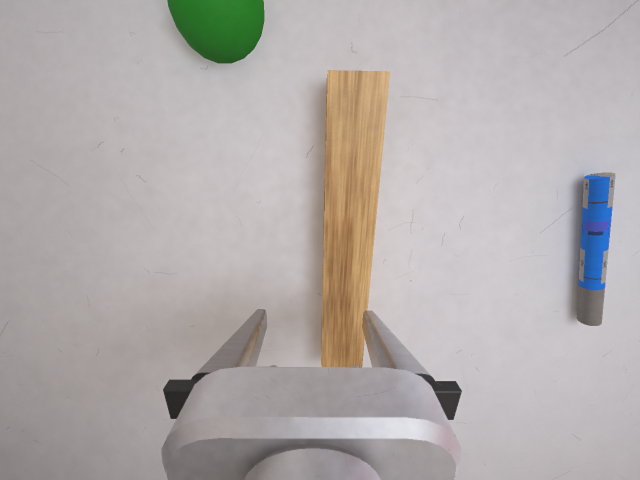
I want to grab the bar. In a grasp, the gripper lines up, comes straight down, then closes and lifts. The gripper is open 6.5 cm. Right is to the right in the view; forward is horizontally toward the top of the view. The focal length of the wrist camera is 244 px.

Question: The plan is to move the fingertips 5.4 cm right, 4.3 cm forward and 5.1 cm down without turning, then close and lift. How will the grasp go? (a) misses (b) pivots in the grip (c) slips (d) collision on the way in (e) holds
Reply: d

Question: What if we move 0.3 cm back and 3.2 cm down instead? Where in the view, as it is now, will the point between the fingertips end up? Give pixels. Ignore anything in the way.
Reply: (315, 295)

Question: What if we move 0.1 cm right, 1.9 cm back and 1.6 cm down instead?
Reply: (316, 325)
